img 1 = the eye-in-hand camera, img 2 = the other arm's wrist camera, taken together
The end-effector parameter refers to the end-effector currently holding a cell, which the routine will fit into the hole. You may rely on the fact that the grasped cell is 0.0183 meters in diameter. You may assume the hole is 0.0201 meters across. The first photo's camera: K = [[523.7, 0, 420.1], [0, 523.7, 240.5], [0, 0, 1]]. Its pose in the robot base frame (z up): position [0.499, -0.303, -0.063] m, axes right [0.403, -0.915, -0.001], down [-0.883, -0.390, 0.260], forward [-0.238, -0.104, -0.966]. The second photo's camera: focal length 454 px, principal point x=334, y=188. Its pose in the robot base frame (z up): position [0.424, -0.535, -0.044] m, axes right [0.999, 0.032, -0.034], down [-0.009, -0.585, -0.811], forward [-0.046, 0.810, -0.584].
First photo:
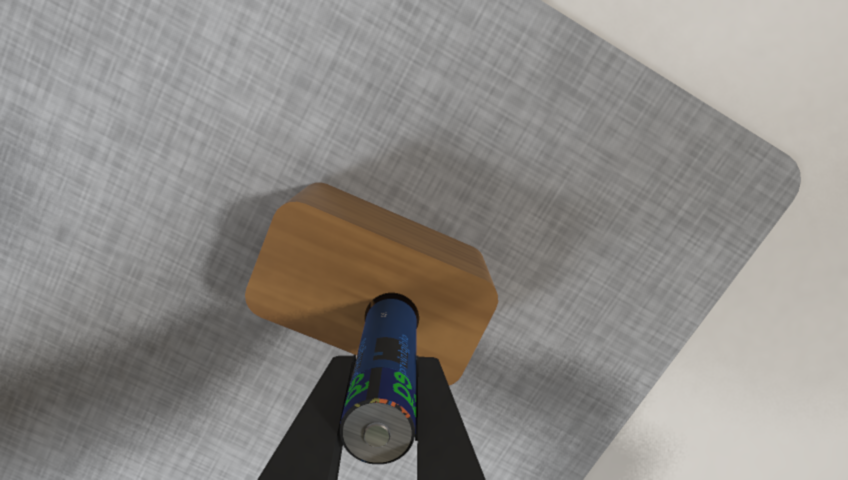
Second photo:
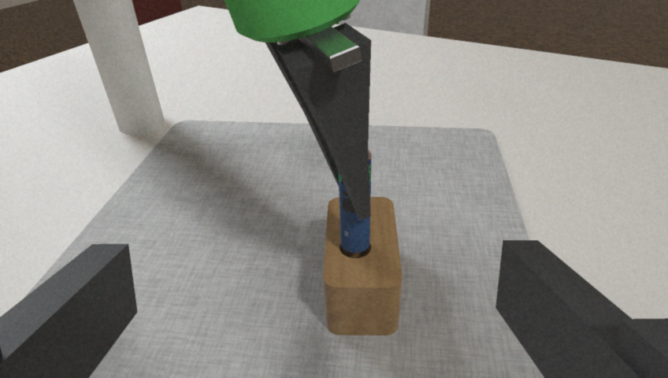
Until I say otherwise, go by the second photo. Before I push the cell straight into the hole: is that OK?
Yes. It's lined up and straight, so slide it straight in.
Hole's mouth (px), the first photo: x=391, y=318
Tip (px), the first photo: x=391, y=322
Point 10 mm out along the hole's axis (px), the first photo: x=390, y=329
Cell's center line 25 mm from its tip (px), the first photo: x=387, y=354
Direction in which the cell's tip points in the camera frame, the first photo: [0.00, -0.26, 0.97]
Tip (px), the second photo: x=355, y=242
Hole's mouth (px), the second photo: x=355, y=247
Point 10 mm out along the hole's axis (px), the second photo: x=355, y=235
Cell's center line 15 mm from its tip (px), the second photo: x=355, y=224
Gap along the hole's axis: 4 mm
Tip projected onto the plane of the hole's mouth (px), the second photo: x=355, y=247
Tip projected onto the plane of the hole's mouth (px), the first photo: x=391, y=318
